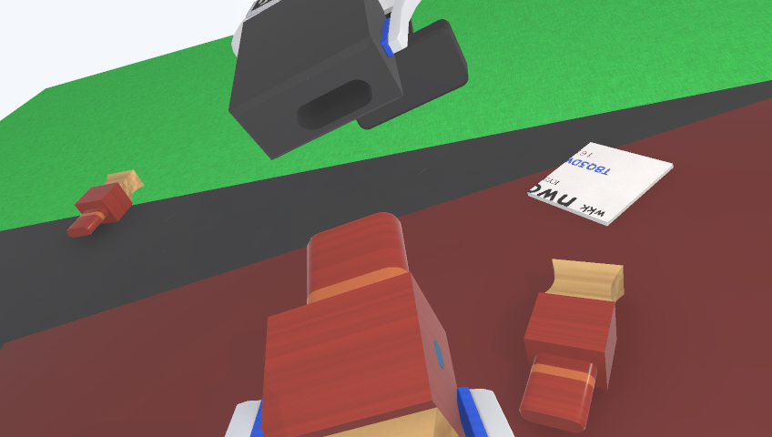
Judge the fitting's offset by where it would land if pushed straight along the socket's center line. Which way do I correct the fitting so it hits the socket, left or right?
left
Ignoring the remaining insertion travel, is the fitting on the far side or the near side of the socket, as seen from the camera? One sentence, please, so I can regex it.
It is on the far side.
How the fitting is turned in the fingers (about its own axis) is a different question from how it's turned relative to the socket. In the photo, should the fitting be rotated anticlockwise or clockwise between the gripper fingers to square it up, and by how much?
It should be rotated 22° clockwise between the fingers.
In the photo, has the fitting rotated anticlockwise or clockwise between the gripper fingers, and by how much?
It has rotated 22° anticlockwise between the fingers.
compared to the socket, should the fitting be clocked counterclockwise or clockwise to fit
counterclockwise
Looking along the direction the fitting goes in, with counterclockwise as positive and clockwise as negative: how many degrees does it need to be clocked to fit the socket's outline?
5°
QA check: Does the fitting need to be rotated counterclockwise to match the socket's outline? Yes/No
Yes
